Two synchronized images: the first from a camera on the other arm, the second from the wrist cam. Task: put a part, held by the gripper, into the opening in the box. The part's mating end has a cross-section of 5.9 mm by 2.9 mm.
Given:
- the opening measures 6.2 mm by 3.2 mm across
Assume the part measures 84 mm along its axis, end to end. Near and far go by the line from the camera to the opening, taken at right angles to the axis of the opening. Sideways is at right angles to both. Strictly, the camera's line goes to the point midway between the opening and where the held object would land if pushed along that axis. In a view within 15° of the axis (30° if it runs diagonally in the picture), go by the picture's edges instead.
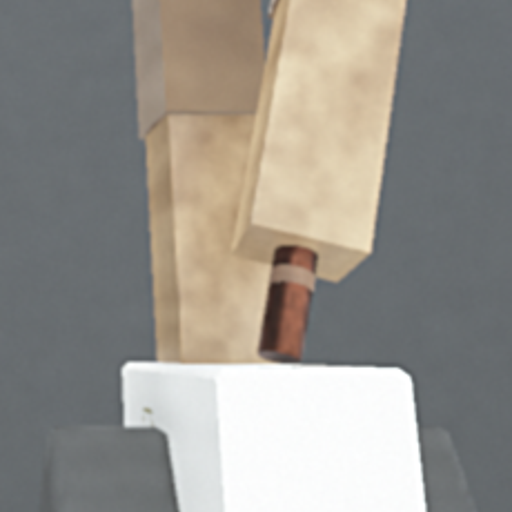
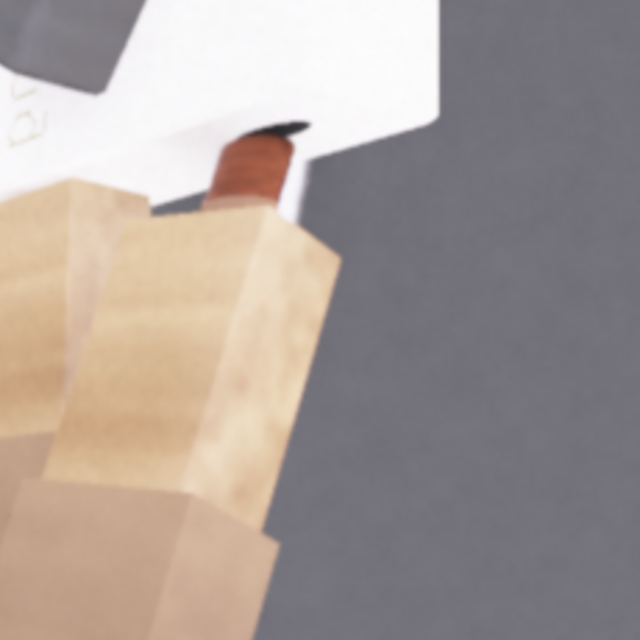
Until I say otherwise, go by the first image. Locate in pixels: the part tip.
x=278, y=358
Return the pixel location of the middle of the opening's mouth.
x=285, y=368
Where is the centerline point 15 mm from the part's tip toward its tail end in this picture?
x=313, y=145
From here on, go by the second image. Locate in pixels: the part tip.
x=258, y=146
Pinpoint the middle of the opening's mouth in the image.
x=272, y=132
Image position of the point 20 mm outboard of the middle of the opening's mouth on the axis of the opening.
x=269, y=424
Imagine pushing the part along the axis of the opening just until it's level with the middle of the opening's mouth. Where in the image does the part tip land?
x=258, y=137
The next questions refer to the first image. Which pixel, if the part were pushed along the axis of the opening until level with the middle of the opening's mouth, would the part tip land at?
x=279, y=368
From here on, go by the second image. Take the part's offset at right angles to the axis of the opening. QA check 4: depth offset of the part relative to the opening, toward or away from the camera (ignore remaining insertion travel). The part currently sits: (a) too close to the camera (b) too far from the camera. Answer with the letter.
b
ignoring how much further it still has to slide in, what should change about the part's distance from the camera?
make it closer
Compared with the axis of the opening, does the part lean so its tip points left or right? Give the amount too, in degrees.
14 degrees right
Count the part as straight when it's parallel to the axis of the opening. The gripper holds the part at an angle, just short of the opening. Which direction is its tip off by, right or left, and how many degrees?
Right, 14 degrees
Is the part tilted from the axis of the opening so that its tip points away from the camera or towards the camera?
away
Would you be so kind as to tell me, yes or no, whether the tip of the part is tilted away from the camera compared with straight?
Yes
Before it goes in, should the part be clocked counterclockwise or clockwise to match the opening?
counterclockwise
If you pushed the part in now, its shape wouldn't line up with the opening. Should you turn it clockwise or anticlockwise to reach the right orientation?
Turn it anticlockwise.
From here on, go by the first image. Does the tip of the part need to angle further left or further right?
Further right
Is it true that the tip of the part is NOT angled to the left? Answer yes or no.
no
